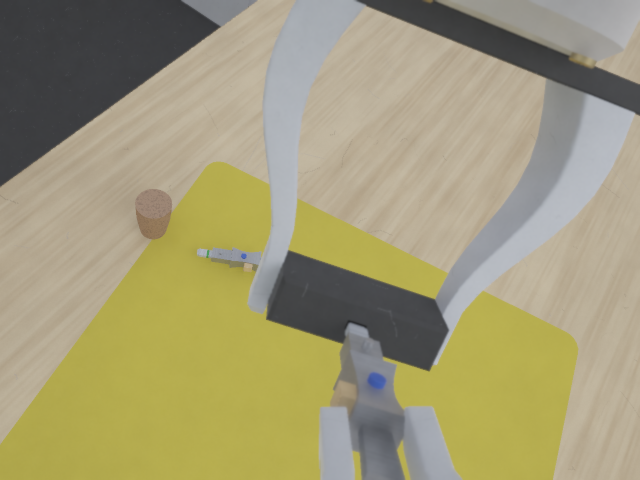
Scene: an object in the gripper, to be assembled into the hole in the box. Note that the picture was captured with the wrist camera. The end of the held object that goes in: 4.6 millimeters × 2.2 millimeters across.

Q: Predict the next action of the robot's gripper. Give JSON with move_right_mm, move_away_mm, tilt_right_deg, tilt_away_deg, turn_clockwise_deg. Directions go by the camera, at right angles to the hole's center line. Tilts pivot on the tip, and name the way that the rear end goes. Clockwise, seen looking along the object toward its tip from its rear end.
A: {"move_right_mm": 0.1, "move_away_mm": -0.1, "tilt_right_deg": 0, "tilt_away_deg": 0, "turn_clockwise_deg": 0}
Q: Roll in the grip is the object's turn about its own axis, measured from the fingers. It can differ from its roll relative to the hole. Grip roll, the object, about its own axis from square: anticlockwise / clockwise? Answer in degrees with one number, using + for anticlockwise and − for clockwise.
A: -19.3
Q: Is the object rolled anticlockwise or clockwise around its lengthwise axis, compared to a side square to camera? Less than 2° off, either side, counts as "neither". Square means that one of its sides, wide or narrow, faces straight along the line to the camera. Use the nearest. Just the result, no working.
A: clockwise
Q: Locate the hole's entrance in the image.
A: (355, 327)
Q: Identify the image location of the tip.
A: (355, 328)
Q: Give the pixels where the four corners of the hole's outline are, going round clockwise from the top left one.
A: (348, 319), (367, 325), (363, 334), (344, 328)
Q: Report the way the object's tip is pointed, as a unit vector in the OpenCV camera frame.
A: [-0.04, -0.32, 0.95]
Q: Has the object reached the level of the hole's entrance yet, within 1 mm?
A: yes
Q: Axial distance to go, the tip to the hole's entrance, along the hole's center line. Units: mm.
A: 0 mm
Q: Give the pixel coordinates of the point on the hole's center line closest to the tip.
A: (355, 327)
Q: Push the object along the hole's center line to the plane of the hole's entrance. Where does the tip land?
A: (355, 327)
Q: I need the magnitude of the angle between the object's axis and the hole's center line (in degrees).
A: 0.1°
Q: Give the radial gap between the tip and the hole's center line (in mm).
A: 0 mm
